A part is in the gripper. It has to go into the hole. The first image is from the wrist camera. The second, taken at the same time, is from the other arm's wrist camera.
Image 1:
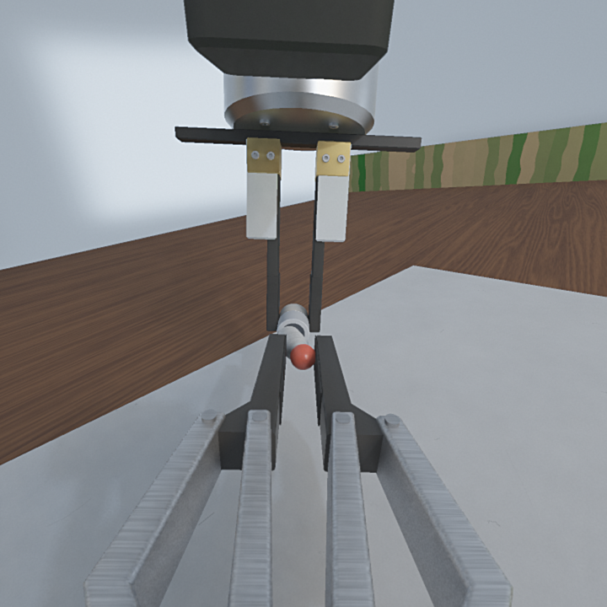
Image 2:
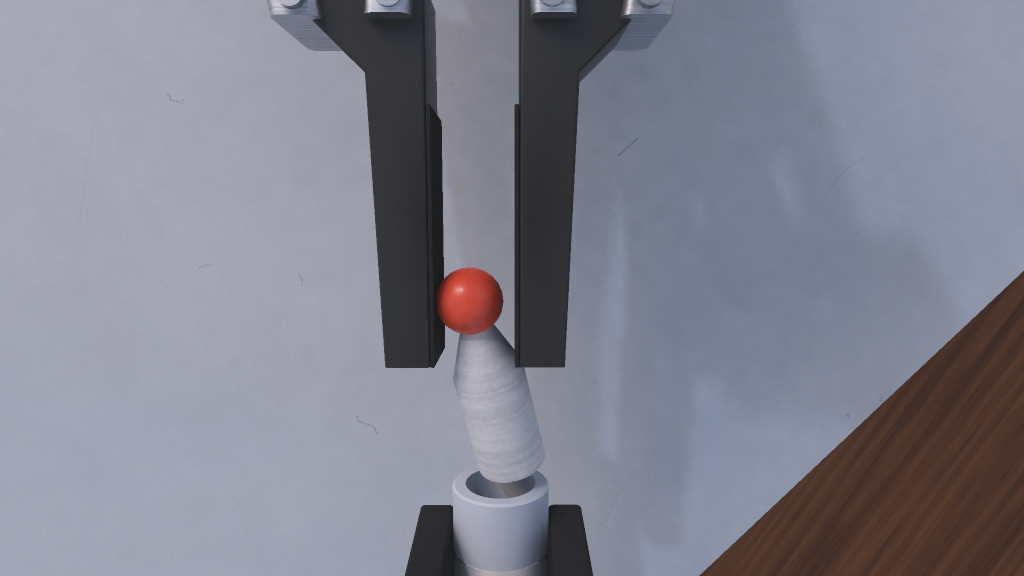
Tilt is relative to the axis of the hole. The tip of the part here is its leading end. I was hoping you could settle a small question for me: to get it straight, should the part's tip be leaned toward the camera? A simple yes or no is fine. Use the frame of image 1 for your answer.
Yes
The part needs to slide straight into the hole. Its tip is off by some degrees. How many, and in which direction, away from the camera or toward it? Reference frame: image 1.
14 degrees, away from the camera.
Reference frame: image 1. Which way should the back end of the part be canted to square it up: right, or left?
It should be canted left.
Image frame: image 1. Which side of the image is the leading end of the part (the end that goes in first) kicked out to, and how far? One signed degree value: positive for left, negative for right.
12°
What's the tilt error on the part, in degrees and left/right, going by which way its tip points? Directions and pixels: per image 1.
12° left
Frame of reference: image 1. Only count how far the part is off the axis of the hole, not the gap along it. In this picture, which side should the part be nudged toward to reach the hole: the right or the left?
It should be nudged toward the right.
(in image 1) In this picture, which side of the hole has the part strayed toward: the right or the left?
It has strayed toward the left.
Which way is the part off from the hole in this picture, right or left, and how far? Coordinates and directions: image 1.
Left, 2.3 mm
